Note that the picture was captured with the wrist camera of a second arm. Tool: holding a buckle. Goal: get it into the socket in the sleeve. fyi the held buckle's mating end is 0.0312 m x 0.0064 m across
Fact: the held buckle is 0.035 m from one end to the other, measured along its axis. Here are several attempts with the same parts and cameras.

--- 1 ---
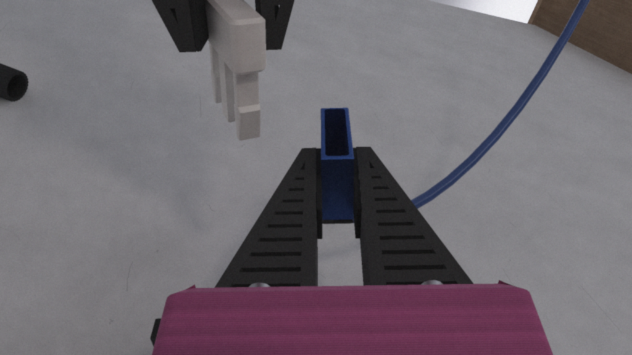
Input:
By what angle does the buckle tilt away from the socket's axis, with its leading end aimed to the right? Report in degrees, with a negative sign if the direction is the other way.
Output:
-3.3
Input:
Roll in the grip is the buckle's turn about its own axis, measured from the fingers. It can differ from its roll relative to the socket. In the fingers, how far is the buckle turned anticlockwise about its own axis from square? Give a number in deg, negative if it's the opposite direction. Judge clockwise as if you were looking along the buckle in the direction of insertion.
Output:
24.3
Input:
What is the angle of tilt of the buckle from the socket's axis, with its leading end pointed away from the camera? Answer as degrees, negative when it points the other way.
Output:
2.4
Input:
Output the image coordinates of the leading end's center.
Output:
[235, 116]
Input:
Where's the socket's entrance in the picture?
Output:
[335, 130]
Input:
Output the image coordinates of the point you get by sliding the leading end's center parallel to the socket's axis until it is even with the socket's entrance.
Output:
[238, 136]

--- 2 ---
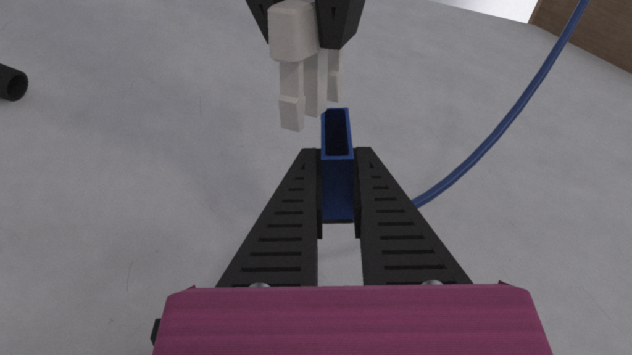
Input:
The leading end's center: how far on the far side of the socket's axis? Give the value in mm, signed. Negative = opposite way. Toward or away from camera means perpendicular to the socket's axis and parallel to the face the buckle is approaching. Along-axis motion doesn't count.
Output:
1
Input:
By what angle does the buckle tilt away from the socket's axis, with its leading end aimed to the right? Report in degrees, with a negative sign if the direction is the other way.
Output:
-1.9
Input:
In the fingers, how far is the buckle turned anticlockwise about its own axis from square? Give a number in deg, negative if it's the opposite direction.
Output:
-3.6
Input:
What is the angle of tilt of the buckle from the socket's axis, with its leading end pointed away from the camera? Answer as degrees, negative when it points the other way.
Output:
-1.6
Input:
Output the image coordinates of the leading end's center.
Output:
[313, 112]
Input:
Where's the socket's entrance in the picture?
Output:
[335, 130]
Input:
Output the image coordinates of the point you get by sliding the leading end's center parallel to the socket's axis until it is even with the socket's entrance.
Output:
[313, 128]

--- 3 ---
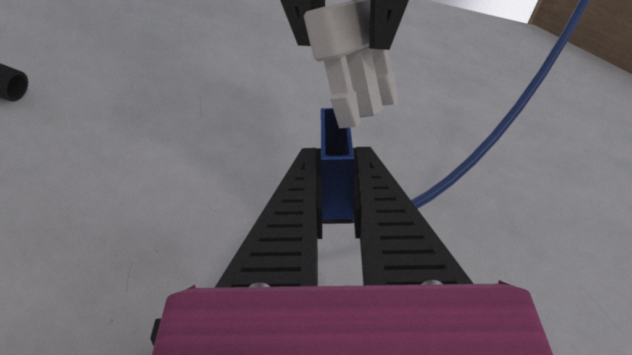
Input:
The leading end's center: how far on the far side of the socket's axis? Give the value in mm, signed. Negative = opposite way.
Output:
6
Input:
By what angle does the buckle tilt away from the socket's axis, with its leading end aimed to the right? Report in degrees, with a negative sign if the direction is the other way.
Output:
13.0
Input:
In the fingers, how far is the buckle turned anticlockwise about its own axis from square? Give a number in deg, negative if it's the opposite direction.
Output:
-22.4
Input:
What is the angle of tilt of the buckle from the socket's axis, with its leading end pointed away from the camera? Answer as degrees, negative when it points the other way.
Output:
-14.4
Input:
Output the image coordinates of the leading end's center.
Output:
[370, 114]
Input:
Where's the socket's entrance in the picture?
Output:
[335, 130]
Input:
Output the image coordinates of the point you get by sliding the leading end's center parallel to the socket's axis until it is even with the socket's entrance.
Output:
[369, 121]

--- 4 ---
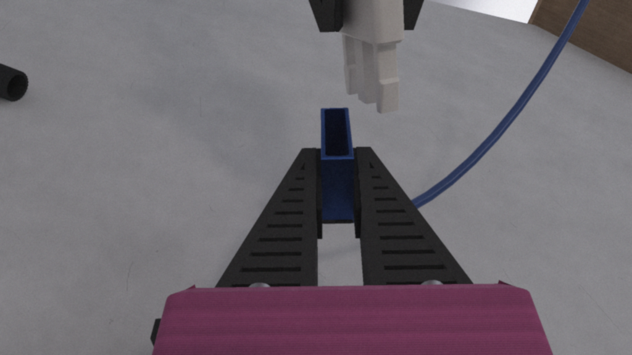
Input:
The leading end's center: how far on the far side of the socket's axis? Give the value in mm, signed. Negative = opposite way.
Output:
14
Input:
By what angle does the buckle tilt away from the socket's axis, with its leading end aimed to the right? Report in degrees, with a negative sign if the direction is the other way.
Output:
4.9
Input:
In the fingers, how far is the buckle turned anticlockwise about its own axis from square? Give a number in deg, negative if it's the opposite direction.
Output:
26.4
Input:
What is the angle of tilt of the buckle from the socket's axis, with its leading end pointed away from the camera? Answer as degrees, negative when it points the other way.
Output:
-7.2
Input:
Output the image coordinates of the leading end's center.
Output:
[371, 100]
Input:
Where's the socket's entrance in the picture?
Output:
[335, 130]
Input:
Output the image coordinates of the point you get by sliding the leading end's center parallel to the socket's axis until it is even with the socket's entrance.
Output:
[370, 111]

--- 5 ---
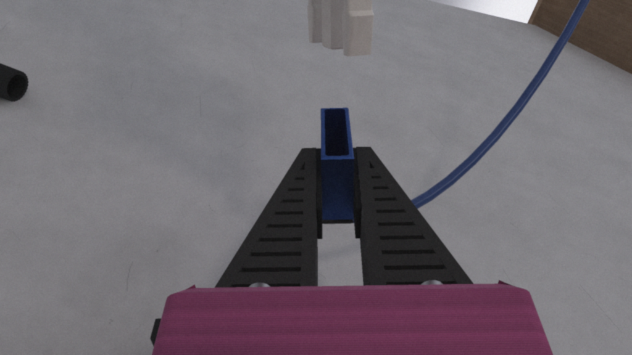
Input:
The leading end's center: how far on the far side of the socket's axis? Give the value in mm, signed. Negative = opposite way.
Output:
-11
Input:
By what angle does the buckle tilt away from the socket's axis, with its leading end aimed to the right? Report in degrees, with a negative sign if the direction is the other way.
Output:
-0.2
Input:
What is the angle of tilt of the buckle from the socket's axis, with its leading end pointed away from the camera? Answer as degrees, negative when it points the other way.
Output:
-10.0
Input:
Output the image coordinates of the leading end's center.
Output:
[337, 47]
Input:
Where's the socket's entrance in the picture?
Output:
[335, 130]
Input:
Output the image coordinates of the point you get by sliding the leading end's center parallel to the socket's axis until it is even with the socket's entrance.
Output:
[338, 147]

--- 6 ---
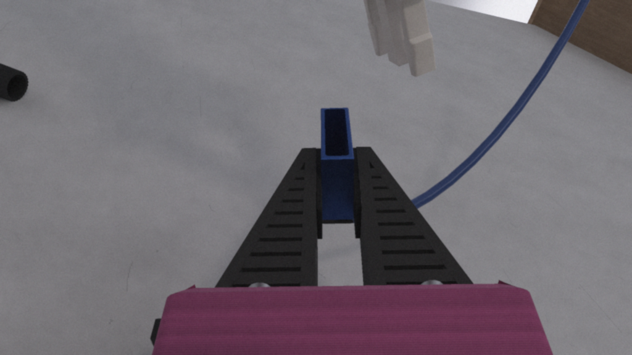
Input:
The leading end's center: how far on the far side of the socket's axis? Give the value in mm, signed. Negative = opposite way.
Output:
3
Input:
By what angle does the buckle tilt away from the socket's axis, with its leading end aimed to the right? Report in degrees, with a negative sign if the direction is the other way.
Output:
14.2
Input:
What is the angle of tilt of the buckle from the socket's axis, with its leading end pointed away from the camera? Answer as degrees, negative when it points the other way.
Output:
0.0
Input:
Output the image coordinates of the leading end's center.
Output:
[403, 61]
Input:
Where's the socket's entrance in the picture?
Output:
[335, 130]
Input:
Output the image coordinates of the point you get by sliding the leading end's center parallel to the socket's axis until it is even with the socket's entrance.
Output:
[399, 127]

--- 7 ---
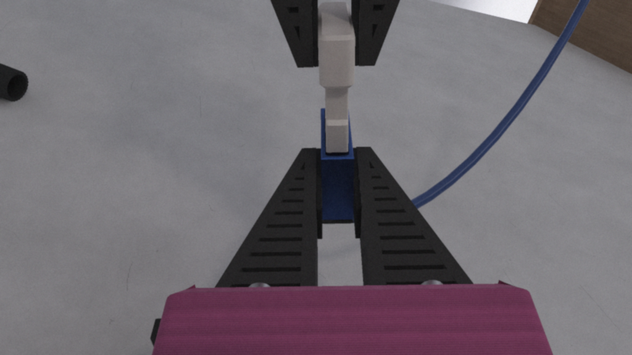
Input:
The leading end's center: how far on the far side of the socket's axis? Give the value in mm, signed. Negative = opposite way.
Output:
0
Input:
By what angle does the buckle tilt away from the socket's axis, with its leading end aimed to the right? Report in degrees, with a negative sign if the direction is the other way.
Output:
0.0
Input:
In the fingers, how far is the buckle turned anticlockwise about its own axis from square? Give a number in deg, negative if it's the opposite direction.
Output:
0.0
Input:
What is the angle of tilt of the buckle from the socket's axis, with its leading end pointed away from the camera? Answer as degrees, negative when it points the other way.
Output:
0.0
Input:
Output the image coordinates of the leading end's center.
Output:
[335, 130]
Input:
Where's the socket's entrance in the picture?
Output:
[335, 130]
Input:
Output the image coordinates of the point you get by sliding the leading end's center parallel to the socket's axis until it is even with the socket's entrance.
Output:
[335, 130]

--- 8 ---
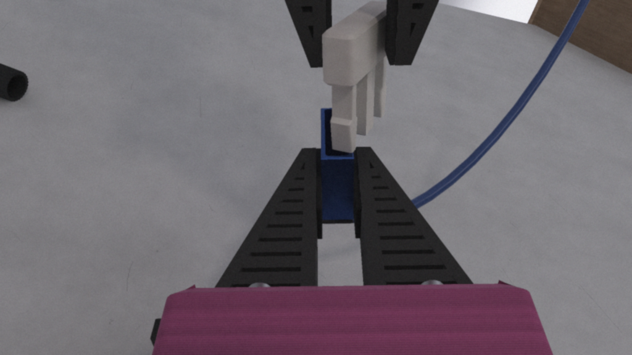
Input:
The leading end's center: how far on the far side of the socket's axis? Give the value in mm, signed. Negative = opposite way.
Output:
-1
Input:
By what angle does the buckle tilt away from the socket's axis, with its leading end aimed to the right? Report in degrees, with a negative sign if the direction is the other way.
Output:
0.0
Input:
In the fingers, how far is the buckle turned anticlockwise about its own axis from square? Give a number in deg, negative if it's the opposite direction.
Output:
-25.3
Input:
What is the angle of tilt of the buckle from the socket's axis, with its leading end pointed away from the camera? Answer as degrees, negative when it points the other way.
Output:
0.0
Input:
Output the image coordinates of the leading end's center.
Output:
[359, 130]
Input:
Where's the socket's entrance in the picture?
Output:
[335, 130]
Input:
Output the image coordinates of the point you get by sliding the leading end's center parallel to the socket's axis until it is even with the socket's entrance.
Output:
[359, 132]
